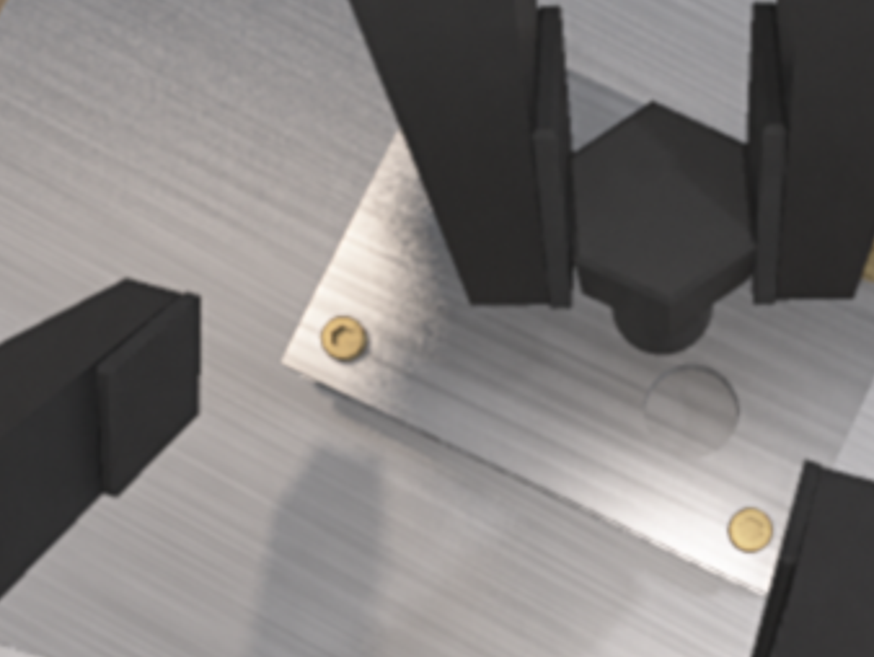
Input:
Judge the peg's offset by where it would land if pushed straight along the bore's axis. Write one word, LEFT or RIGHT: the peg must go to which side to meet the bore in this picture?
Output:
RIGHT

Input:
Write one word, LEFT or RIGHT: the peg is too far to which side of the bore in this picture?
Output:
LEFT

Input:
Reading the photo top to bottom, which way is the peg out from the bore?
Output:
Toward the top

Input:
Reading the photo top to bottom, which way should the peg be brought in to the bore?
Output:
Toward the bottom
